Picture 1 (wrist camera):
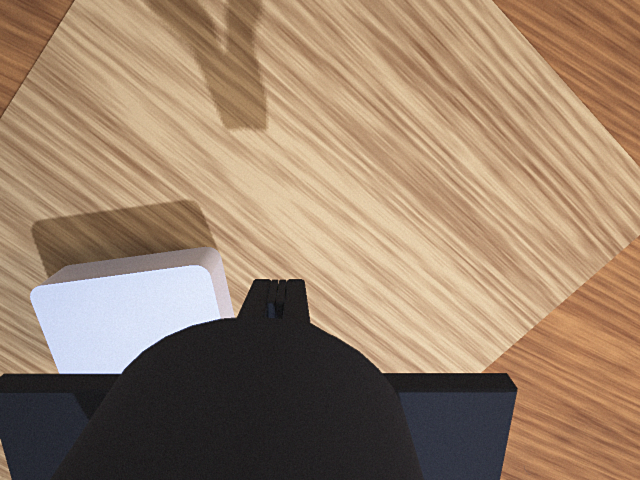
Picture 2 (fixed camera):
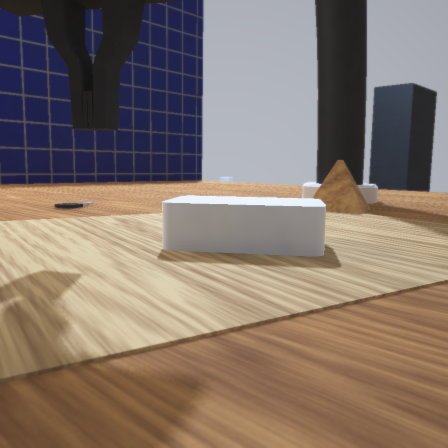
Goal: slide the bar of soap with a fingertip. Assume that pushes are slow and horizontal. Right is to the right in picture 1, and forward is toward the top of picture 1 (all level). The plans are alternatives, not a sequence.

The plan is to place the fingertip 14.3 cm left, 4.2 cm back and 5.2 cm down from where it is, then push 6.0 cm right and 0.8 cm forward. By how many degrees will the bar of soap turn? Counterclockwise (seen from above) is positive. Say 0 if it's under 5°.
0

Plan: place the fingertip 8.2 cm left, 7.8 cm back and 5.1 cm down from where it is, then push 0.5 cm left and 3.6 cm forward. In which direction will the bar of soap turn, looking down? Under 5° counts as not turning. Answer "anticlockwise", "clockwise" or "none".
clockwise

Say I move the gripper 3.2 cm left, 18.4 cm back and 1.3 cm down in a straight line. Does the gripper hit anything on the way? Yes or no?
No

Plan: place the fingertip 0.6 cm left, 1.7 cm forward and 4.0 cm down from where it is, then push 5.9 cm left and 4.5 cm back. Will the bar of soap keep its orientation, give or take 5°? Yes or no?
Yes

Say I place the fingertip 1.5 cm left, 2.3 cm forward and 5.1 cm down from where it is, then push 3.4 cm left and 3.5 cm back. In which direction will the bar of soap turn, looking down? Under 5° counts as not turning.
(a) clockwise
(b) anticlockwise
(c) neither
a

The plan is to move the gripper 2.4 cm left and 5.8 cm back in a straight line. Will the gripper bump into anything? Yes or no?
No

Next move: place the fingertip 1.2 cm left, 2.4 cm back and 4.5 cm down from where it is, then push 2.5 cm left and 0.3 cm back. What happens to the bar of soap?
It slides along with almost no turn.

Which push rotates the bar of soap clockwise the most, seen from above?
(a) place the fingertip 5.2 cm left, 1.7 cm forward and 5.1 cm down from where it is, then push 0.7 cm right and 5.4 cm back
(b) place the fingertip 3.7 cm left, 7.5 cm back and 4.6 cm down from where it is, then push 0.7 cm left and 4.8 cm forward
(a)
